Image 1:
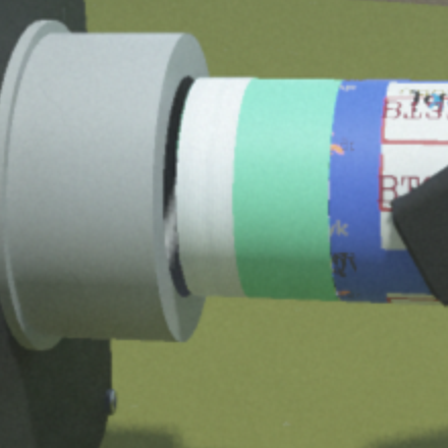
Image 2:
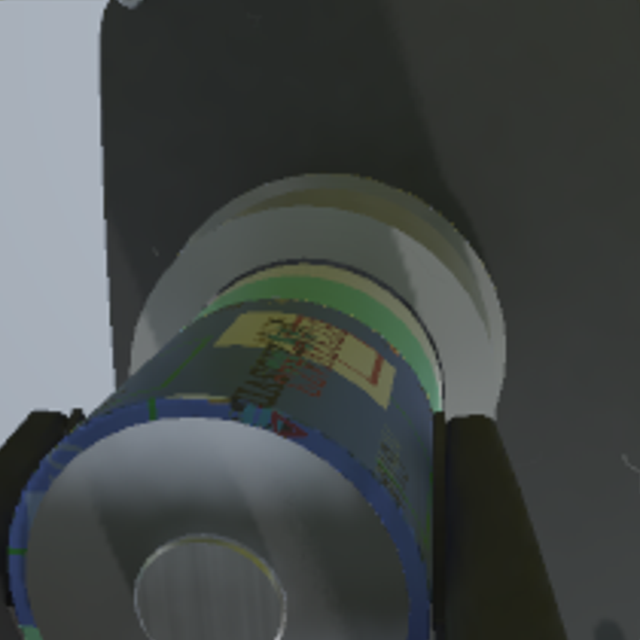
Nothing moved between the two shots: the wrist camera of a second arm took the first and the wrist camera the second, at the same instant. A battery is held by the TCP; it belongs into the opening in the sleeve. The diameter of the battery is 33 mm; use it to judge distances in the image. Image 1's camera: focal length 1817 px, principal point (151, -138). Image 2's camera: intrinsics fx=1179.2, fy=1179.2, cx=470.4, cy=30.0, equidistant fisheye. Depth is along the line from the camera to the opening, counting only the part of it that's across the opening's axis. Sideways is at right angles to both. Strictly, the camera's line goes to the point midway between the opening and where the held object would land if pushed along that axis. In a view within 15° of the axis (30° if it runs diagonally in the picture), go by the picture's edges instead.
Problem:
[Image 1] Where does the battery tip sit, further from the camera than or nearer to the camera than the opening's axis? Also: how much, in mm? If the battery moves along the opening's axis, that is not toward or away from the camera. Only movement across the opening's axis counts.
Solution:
0.1 mm nearer
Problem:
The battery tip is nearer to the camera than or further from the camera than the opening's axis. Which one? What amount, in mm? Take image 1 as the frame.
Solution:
0.1 mm nearer
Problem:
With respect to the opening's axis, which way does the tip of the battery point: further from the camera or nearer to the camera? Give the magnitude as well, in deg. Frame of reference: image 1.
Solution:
0°
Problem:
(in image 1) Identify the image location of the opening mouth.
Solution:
(187, 185)
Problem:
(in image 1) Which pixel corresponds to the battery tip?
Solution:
(197, 185)
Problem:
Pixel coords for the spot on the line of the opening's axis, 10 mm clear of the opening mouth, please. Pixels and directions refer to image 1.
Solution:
(251, 187)
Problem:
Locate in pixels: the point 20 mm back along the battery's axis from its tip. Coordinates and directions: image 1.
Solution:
(326, 189)
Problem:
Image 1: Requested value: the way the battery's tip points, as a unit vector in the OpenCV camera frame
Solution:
[-0.97, 0.01, 0.23]
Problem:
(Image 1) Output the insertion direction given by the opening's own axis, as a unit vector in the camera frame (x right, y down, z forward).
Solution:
[-0.97, 0.02, 0.23]
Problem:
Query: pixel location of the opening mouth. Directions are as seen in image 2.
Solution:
(310, 389)
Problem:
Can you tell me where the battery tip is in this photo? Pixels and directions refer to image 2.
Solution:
(309, 393)
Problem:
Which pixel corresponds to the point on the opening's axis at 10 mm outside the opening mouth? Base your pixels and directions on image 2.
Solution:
(299, 412)
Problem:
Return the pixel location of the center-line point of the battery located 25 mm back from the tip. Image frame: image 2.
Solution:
(280, 455)
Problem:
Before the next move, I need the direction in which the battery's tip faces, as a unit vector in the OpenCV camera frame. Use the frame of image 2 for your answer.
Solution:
[-0.01, 0.04, 1.00]
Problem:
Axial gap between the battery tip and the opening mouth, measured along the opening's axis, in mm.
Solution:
1.5 mm
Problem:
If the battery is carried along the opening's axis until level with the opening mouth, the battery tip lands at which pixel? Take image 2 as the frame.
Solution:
(311, 389)
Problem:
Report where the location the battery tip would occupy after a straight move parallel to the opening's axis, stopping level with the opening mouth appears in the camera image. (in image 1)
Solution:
(187, 185)
